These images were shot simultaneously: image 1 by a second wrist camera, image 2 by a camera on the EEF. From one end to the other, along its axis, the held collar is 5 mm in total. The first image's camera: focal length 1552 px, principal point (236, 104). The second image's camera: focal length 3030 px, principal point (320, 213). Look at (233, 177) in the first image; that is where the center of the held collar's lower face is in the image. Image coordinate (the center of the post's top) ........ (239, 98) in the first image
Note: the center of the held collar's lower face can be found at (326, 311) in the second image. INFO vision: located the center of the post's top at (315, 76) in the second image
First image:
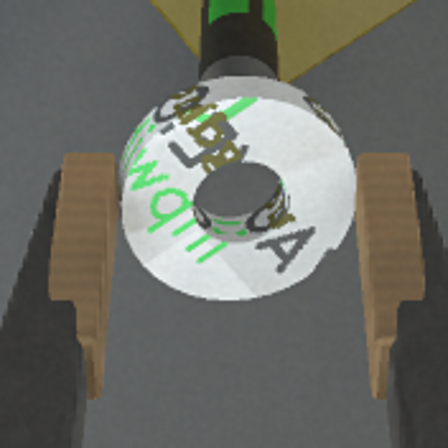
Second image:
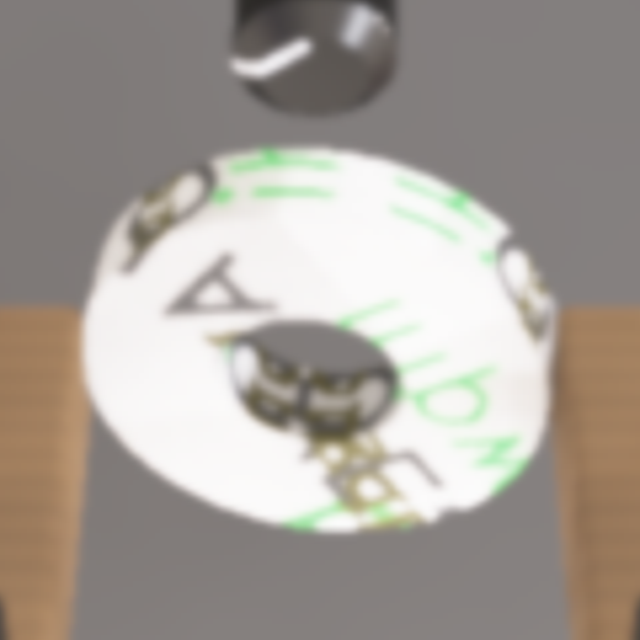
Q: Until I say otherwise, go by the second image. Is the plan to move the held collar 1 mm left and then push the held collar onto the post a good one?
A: No. Tilt the held collar's rear end 8 deg right, pivoting on its leading end. Then make that move, and guide it straight on.
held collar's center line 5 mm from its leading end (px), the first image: (240, 201)
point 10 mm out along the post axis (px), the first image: (239, 139)
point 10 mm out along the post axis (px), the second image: (315, 194)
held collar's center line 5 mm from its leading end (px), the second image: (313, 377)
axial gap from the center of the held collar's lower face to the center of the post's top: 19 mm
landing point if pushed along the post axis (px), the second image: (325, 79)
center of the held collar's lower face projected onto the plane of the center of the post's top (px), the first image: (233, 97)
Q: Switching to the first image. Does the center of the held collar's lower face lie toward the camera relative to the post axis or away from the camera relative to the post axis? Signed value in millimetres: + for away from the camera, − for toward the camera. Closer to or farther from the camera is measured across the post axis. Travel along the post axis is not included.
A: 0
